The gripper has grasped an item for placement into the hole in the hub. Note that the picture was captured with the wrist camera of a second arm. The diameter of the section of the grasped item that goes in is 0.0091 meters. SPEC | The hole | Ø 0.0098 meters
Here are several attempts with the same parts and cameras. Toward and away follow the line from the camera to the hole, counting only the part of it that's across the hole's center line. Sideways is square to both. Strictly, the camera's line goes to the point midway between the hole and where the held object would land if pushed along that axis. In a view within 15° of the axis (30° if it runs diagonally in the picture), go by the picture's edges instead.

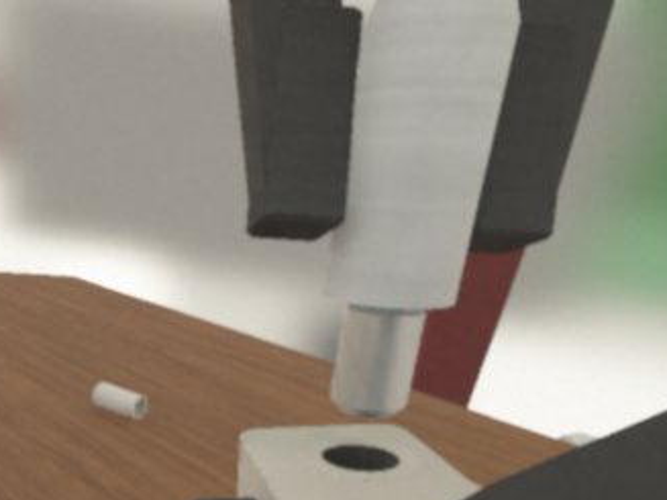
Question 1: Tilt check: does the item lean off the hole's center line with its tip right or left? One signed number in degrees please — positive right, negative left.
-3
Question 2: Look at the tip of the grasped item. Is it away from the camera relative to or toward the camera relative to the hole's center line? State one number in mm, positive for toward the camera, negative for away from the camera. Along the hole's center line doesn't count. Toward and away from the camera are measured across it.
-0.2
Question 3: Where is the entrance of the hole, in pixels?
[360, 457]

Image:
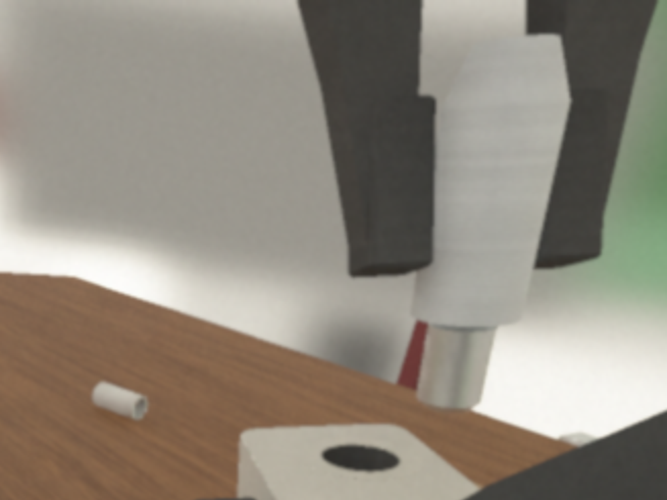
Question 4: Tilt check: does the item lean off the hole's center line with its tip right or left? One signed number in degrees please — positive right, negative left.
0
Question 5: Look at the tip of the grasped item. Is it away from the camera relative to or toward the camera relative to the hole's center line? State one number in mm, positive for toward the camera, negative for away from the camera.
-25.5
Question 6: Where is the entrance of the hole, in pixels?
[360, 457]
